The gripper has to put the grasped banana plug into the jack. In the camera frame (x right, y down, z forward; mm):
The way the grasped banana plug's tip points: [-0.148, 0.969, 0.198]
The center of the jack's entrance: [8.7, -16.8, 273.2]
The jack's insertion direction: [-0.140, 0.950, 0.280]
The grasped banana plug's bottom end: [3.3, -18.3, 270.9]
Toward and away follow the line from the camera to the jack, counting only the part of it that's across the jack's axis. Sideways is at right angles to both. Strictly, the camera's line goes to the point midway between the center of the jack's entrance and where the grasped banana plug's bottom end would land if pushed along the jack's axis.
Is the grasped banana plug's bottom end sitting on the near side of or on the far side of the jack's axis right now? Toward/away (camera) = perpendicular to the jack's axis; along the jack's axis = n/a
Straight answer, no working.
Near side

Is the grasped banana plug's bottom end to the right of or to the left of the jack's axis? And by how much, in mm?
Left, 5.6 mm

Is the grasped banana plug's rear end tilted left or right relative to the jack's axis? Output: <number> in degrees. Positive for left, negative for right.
0

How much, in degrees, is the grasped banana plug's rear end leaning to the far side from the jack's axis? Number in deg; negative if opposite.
5
